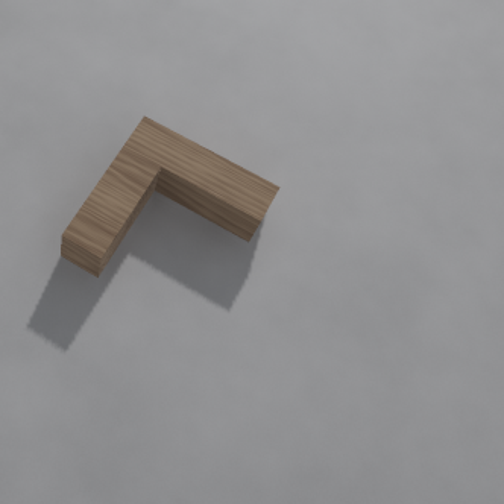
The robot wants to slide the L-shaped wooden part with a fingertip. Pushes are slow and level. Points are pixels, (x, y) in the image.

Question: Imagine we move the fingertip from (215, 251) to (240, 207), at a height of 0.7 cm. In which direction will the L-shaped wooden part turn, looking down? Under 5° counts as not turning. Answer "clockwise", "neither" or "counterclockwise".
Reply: counterclockwise

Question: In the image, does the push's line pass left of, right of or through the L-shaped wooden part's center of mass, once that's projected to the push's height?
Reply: Right of it

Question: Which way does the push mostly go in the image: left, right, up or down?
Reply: up
